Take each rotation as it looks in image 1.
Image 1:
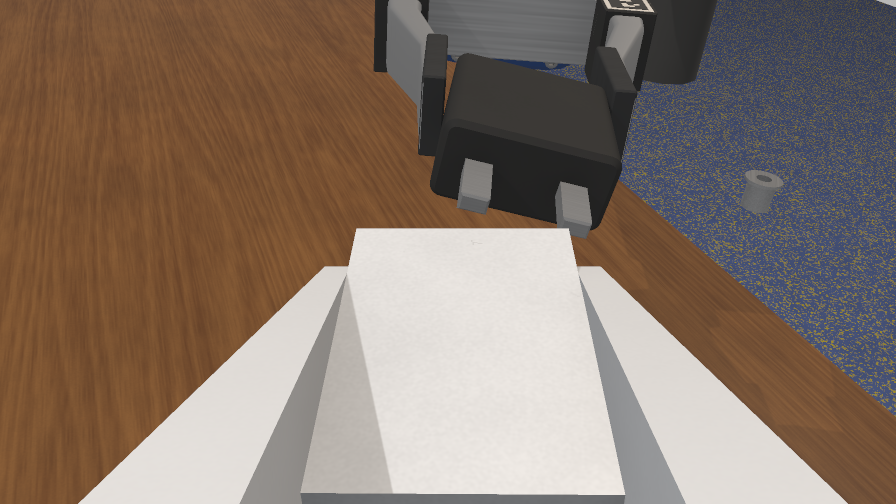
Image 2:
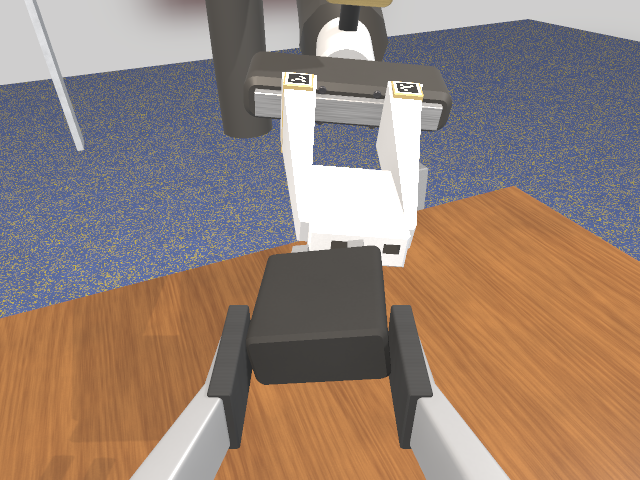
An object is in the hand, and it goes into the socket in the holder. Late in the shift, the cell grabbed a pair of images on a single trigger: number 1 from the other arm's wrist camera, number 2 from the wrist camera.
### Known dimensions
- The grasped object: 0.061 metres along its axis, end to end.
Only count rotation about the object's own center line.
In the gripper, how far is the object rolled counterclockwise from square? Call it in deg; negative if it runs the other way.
-9
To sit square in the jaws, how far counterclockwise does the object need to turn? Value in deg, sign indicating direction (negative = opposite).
+9
